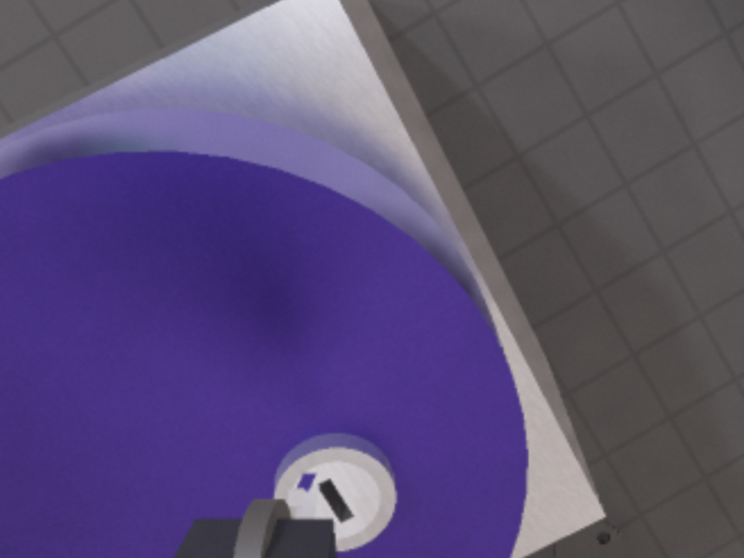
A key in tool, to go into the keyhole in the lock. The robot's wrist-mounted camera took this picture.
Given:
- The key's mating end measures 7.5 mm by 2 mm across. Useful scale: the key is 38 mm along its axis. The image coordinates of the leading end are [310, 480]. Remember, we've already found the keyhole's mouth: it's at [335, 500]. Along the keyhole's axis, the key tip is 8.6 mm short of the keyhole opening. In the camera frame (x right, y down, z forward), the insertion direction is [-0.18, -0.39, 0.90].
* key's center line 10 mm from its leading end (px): [296, 512]
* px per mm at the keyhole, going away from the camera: 5.7
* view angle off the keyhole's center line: 31.3 degrees
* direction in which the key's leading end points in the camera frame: [0.00, -0.30, 0.95]
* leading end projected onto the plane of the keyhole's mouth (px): [310, 450]
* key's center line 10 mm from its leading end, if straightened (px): [311, 518]
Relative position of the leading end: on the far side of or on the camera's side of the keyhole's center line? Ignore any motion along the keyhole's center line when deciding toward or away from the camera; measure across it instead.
camera's side
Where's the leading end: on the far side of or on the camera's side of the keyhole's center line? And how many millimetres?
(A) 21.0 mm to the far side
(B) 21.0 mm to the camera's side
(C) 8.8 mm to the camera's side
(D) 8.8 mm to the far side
C
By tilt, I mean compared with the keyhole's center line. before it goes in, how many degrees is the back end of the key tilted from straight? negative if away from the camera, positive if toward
+5.2°
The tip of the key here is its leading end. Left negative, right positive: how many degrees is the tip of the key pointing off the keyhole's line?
10.8°
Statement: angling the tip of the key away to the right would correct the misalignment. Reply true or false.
false
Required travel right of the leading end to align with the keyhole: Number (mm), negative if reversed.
3.4
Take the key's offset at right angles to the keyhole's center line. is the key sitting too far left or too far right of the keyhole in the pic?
too far left
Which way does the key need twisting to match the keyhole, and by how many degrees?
Counterclockwise, 24.6°
